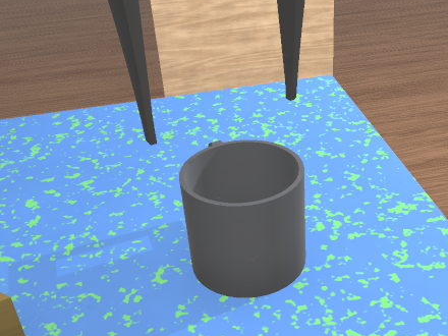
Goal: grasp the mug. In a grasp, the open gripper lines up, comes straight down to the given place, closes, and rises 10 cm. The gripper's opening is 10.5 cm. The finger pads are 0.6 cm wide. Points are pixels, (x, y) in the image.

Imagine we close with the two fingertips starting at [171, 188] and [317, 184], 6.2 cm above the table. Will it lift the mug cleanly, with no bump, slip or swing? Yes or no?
Yes
